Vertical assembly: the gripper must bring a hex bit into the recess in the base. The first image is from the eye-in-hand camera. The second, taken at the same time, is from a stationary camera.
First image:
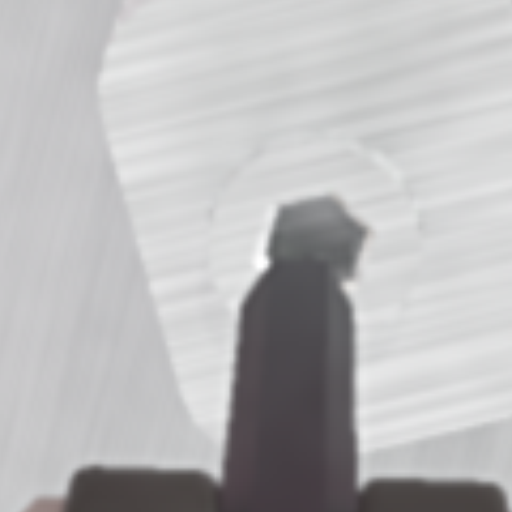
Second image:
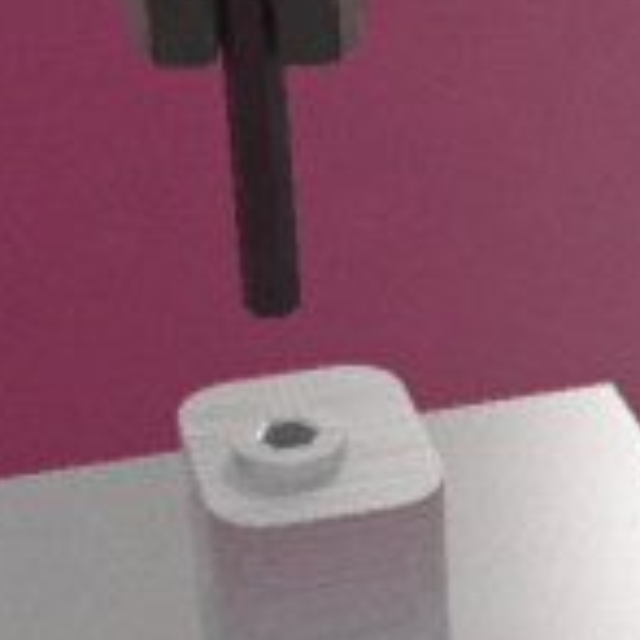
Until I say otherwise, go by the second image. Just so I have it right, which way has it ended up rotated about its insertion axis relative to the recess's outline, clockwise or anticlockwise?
Clockwise

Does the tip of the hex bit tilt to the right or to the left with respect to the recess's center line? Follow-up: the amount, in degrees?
0°

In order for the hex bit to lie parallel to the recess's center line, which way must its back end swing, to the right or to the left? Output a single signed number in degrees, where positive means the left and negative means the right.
0

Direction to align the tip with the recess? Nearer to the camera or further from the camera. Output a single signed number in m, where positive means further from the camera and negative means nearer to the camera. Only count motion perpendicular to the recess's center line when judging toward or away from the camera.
-0.0020
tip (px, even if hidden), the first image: (297,303)
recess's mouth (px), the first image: (315,246)
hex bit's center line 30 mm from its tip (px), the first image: (289,482)
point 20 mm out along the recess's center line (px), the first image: (312,340)
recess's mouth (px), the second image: (288,432)
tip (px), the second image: (272,308)
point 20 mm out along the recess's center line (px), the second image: (278,302)
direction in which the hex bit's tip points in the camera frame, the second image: [0.05, 0.86, 0.50]
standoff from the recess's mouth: 0.0181 m
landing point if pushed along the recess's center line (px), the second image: (281,425)
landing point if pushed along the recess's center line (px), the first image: (301,221)
